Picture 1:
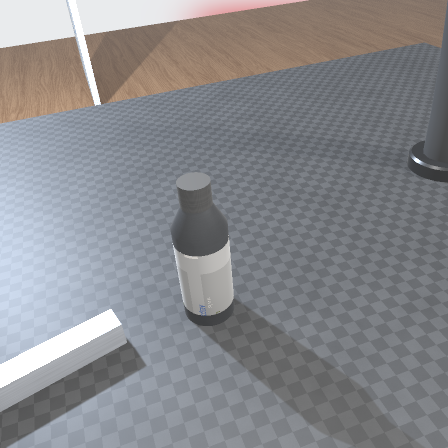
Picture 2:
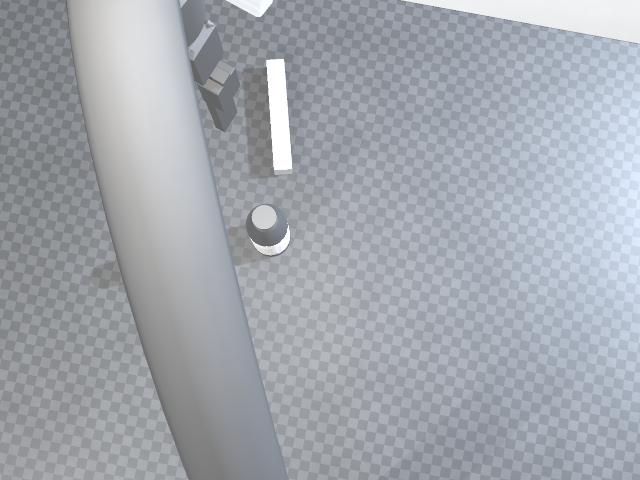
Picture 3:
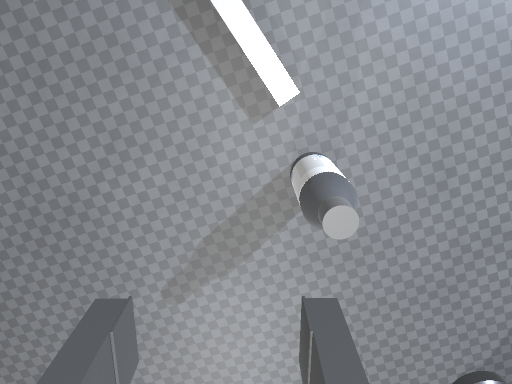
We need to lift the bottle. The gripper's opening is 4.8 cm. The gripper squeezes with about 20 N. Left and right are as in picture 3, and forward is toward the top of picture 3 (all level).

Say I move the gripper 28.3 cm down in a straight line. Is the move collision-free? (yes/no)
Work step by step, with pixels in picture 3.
Path of the gripper's tip: (218, 329) to (242, 146)
Height above the table: 32.1 cm to 3.7 cm
Nothing is in the way.
Answer: yes
